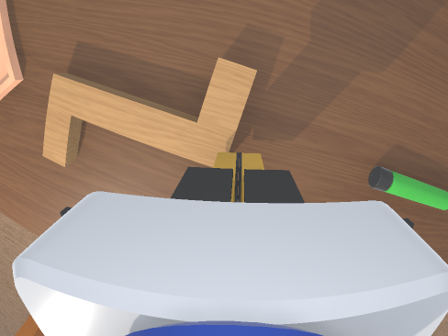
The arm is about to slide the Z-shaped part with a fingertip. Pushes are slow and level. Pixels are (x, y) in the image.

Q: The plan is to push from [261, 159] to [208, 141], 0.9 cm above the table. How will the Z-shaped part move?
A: It slides along with almost no turn.
